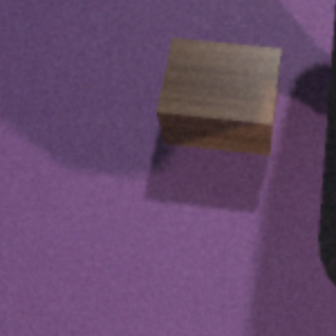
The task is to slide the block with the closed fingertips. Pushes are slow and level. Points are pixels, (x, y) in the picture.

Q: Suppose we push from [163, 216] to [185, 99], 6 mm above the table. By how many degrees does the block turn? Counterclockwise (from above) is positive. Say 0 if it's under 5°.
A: -57
